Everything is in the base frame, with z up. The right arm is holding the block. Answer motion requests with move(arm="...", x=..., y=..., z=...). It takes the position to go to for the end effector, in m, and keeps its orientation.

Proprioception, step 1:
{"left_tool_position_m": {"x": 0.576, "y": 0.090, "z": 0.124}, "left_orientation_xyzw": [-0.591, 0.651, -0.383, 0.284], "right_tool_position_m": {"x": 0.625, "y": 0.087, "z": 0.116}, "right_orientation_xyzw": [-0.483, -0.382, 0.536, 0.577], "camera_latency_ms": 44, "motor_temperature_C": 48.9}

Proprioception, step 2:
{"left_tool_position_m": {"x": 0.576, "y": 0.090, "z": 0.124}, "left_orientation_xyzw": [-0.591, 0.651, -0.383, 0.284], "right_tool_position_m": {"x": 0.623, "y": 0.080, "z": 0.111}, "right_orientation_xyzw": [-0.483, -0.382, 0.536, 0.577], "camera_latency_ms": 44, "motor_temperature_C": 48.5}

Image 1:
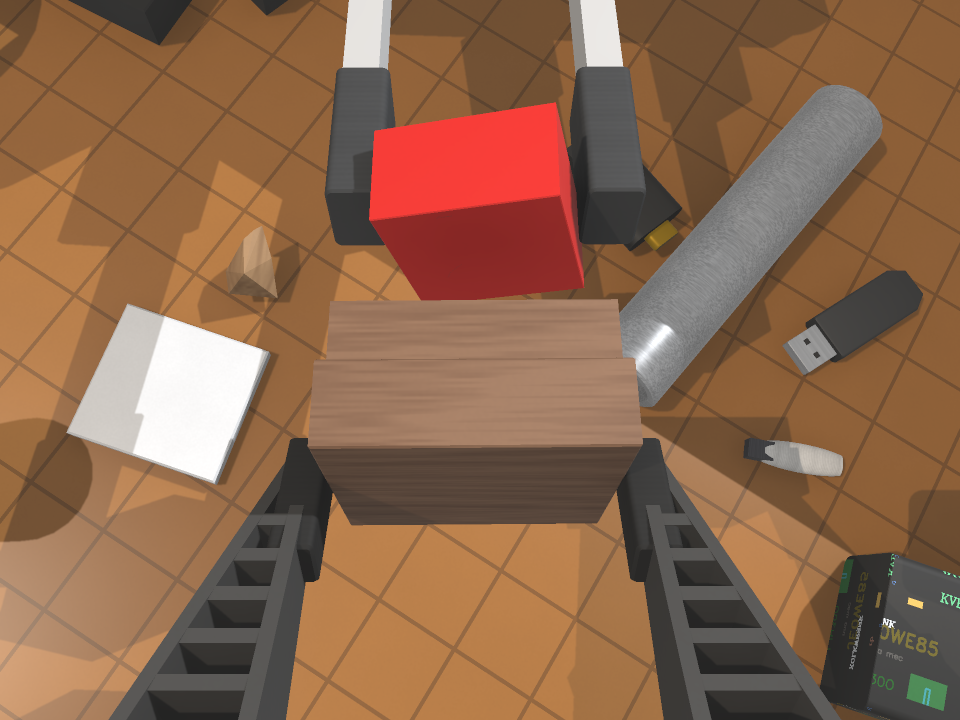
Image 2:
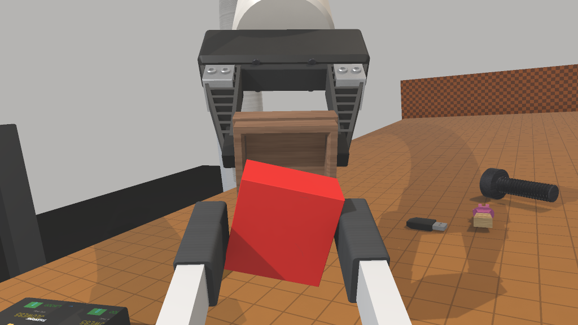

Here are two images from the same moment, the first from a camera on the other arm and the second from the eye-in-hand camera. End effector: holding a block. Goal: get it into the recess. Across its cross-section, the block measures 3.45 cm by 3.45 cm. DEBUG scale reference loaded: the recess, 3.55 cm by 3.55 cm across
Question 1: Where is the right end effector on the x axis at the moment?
0.623 m

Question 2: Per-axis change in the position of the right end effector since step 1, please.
{"x": -0.002, "y": -0.007, "z": -0.005}
